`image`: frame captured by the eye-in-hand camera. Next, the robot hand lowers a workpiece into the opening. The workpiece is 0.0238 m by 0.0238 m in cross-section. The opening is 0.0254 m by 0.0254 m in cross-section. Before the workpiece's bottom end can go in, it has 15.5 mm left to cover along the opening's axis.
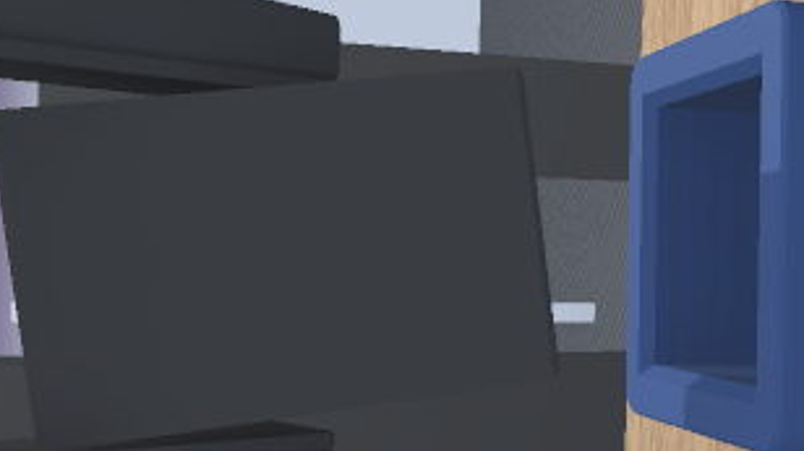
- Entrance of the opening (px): (693, 232)
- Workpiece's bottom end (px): (523, 226)
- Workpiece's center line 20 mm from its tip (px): (277, 254)
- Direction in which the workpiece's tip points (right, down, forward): [0.96, -0.13, 0.24]
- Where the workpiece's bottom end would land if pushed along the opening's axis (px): (694, 231)
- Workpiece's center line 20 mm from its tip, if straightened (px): (275, 219)
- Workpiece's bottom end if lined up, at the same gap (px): (522, 228)

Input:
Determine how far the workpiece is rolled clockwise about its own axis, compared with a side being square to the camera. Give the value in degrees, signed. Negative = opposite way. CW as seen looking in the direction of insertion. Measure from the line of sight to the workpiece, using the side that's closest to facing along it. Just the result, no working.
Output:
0

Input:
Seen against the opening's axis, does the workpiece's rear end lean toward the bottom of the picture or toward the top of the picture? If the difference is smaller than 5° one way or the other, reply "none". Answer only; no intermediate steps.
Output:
Down

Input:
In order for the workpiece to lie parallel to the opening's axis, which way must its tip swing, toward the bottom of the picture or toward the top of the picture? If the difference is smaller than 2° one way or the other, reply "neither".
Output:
Down

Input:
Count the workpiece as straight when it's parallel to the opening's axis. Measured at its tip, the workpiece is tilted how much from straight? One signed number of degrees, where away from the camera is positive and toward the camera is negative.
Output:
-7°
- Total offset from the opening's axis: 0.03 cm
